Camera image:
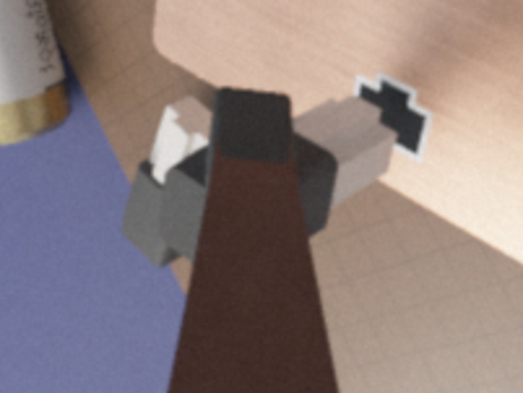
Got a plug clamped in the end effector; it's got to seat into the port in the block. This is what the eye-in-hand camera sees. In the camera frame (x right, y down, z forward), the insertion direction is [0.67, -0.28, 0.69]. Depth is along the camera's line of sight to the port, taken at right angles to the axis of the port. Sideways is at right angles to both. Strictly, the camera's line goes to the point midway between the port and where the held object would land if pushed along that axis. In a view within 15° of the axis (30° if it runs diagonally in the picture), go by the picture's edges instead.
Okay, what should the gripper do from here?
It's lined up and straight, so push it straight in.
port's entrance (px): (389, 118)
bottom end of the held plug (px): (360, 134)
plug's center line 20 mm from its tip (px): (270, 184)
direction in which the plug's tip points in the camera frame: [0.66, -0.28, 0.70]
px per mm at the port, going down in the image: 6.8
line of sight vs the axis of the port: 41 deg
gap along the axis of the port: 7 mm
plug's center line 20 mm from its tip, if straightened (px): (270, 184)
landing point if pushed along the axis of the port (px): (388, 118)
